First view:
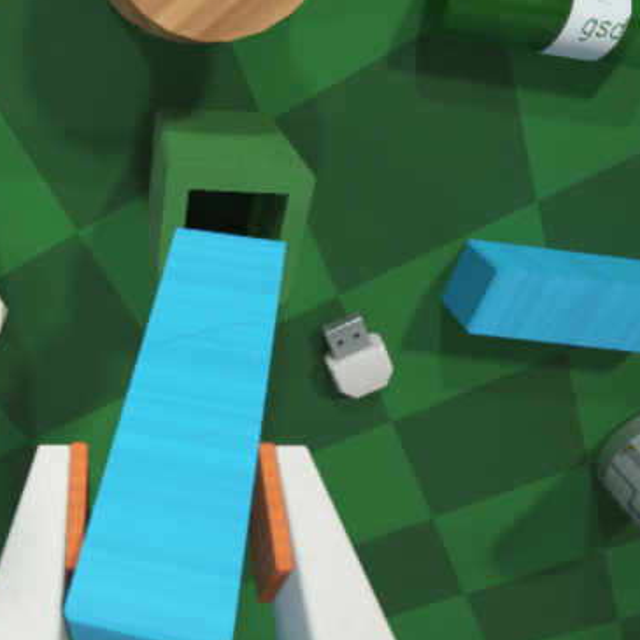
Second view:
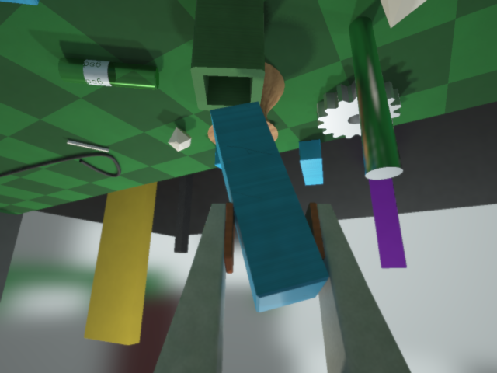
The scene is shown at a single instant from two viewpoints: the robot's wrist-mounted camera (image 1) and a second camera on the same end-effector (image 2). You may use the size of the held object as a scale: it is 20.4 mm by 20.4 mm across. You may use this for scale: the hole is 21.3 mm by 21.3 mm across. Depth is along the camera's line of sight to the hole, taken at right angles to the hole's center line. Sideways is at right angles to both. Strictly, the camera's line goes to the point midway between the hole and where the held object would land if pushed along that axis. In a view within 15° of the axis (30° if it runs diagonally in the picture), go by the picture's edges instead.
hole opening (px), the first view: (231, 239)
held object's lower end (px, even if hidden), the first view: (225, 274)
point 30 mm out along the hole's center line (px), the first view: (254, 306)
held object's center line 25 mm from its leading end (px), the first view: (205, 367)
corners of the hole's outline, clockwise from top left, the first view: (188, 189), (289, 194), (269, 285), (177, 281)
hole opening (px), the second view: (228, 92)
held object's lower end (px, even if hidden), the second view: (235, 122)
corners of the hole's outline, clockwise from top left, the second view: (203, 75), (253, 77), (250, 106), (207, 104)
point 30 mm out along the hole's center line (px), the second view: (226, 151)
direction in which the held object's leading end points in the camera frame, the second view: [-0.24, -0.80, 0.55]
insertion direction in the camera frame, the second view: [0.00, -0.95, 0.32]
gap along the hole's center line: 16.4 mm
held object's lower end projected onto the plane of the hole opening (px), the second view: (236, 91)
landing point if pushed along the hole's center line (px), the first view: (215, 240)

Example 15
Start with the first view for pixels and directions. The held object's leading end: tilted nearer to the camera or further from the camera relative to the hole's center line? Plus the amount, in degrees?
10° nearer

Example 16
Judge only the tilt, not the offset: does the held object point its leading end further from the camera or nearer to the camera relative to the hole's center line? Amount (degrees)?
10° nearer

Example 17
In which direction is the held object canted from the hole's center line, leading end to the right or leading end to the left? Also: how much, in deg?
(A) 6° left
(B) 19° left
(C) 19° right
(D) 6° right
C

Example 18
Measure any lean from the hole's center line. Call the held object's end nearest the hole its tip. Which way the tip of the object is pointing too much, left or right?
It points too much to the right.

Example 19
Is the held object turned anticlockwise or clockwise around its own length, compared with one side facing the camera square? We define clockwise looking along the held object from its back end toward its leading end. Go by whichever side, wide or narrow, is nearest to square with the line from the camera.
anticlockwise
